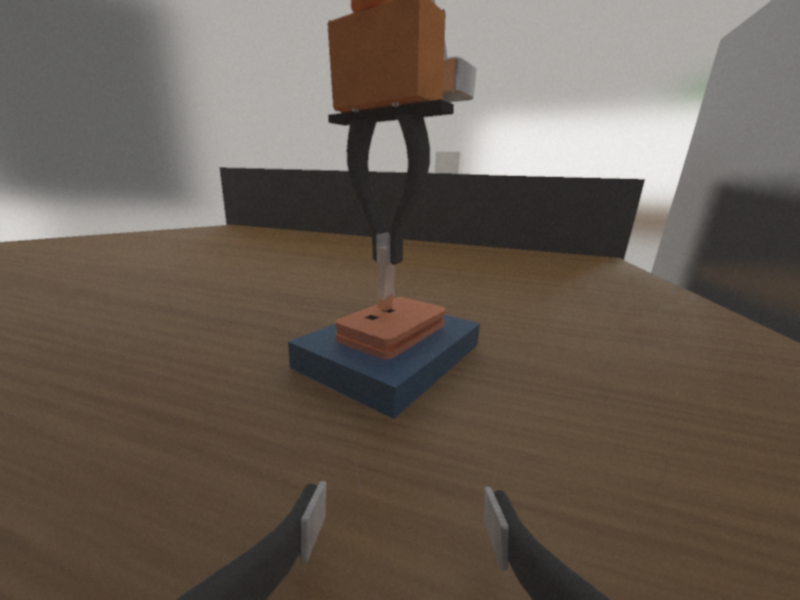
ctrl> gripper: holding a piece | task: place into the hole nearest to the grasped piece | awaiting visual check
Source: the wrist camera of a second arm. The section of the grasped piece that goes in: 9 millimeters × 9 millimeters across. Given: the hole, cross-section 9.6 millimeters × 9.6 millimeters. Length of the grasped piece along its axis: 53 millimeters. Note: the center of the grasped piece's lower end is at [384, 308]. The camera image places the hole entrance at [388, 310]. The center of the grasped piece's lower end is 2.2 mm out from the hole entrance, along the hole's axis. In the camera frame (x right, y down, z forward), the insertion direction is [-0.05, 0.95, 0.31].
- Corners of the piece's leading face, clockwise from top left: [377, 308], [384, 306], [391, 308], [385, 310]
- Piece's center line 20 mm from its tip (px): [386, 286]
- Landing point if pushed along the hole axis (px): [384, 310]
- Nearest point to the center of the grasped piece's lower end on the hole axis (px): [388, 308]
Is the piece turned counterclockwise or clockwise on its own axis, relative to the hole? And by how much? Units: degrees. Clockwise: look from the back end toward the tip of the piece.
Unclear from this view: somewhere between 12 degrees clockwise and 32 degrees counterclockwise. I'd look again from closer, or from another side.
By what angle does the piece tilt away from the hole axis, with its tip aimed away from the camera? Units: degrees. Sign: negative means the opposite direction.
0
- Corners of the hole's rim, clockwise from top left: [380, 310], [387, 307], [396, 310], [389, 313]
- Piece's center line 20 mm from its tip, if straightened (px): [385, 285]
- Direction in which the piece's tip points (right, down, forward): [-0.07, 0.95, 0.32]
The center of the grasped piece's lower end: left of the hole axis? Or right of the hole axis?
Left
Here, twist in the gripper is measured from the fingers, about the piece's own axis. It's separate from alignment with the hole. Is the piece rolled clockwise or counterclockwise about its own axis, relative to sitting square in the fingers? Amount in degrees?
Can't tell exactly from this view: somewhere between 9 degrees clockwise and 35 degrees counterclockwise. A closer look or another angle would help.
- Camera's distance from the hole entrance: 27.8 cm
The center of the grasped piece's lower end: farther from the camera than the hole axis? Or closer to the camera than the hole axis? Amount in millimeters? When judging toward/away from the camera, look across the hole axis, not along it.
Can't tell exactly from this view: probably between 7.0 mm closer and 4.0 mm farther. I'd look again from closer, or from another side.
